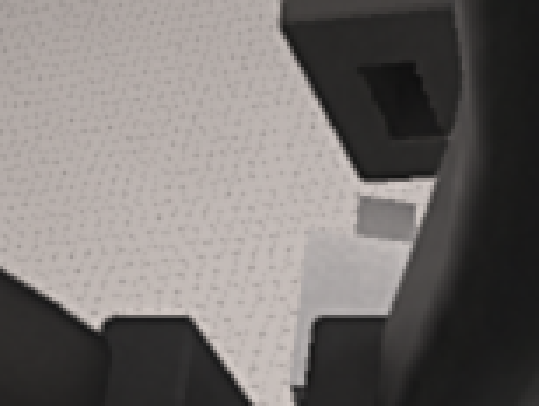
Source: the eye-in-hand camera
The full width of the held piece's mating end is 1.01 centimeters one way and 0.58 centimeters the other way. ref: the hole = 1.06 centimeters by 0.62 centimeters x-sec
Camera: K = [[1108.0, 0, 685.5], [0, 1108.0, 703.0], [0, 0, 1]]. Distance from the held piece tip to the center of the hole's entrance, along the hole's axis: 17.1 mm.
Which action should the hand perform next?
Twist the held piece 18 degrees counterclockwise, as seen from its rear end. Then push it straight in.
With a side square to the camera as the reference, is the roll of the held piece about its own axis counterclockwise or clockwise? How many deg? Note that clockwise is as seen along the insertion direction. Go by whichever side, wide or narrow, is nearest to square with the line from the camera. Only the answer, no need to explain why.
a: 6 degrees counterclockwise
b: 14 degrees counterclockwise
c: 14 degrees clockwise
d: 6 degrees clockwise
a
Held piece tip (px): (389, 230)
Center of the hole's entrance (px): (403, 104)
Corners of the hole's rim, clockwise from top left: (358, 68), (414, 63), (444, 138), (393, 142)
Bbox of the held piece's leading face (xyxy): [360, 195, 416, 262]
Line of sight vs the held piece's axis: 52 degrees
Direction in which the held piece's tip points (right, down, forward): [0.00, -0.96, 0.29]
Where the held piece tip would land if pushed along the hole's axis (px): (402, 104)
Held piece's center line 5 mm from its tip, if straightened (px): (386, 269)
